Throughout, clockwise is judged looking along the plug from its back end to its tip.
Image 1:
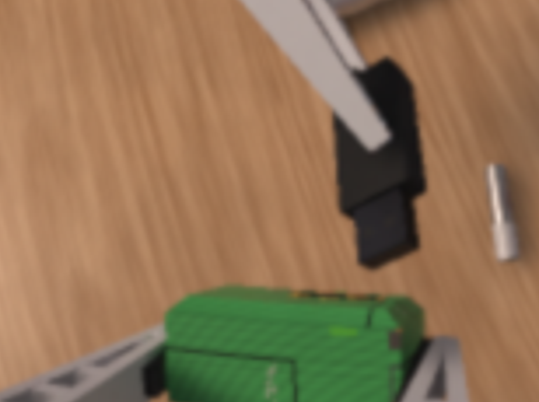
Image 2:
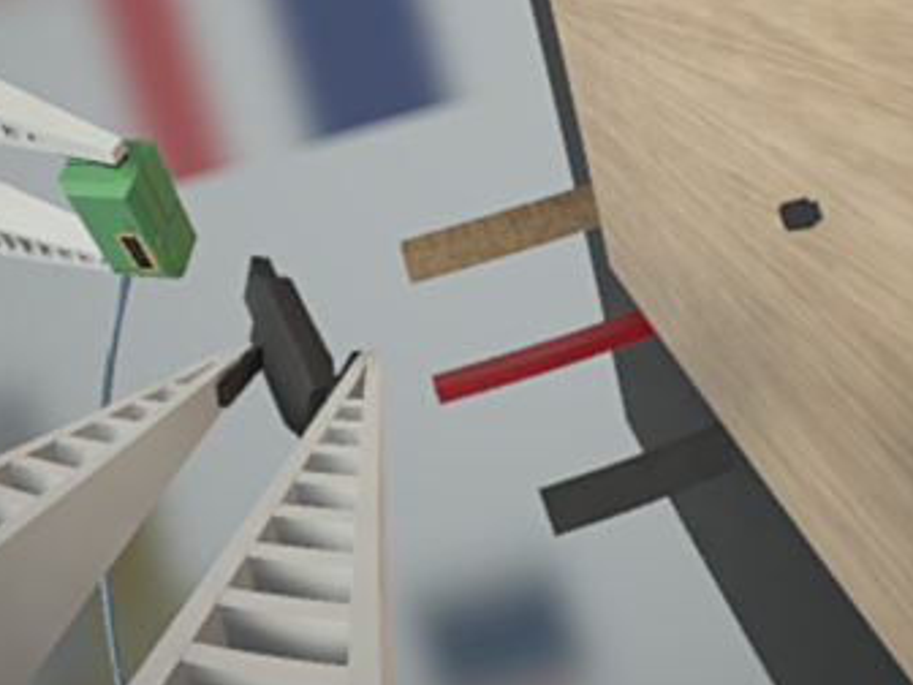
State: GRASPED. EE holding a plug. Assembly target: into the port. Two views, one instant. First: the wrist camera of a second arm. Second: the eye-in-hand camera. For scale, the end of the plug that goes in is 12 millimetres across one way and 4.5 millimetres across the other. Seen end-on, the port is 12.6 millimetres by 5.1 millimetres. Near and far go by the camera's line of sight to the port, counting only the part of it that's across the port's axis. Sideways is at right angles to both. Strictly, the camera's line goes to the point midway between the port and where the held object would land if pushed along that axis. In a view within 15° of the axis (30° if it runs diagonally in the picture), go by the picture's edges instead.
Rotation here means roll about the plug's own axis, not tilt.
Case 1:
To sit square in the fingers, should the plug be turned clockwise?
No
